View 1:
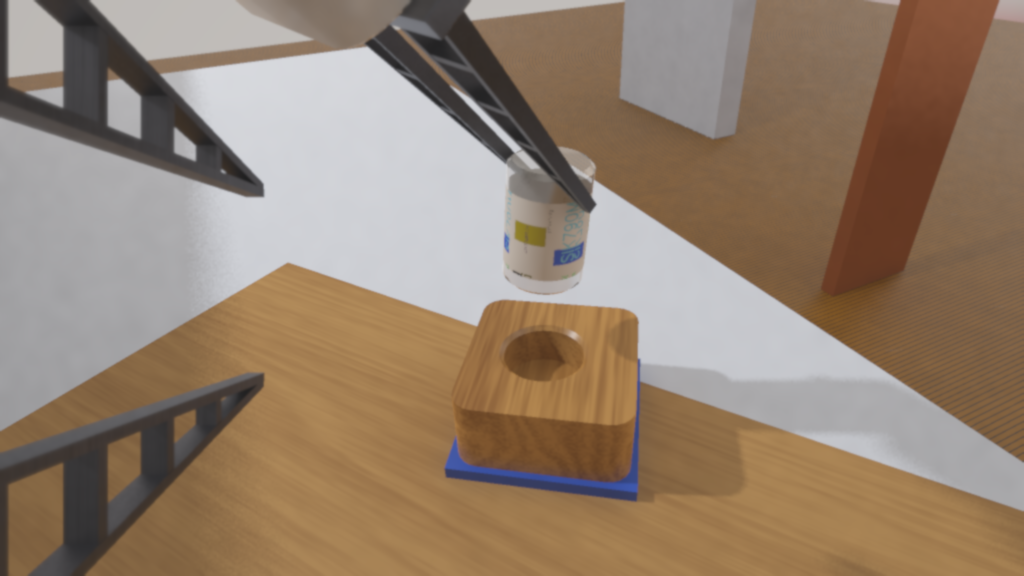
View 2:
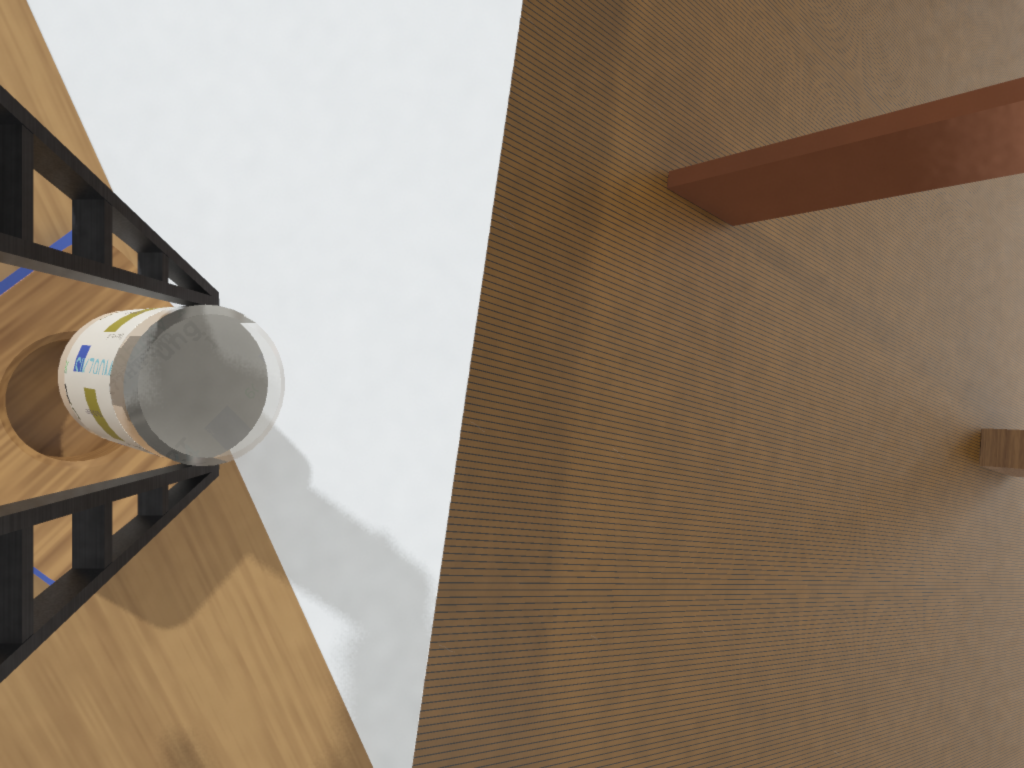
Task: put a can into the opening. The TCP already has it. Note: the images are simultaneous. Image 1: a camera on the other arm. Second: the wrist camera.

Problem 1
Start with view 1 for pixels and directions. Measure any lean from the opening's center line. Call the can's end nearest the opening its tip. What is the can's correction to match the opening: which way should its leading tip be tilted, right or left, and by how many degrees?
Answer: Right, 5 degrees
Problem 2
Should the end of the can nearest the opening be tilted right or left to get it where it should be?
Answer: right
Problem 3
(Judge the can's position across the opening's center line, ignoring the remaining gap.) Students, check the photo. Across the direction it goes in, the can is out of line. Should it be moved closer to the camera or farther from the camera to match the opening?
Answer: Closer
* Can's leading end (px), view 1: (542, 275)
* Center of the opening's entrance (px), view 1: (543, 351)
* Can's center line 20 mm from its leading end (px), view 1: (545, 234)
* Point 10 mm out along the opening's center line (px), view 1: (543, 333)
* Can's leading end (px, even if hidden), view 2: (130, 376)
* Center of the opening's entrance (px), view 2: (80, 399)
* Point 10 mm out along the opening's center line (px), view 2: (88, 400)
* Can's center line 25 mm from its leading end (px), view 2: (166, 380)
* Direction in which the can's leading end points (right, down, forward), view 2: [-0.70, -0.05, 0.71]
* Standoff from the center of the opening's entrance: 35.2 mm
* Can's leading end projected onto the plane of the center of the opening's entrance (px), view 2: (99, 377)
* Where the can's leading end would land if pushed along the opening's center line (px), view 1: (543, 340)
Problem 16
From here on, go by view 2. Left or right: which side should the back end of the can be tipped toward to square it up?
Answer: Left
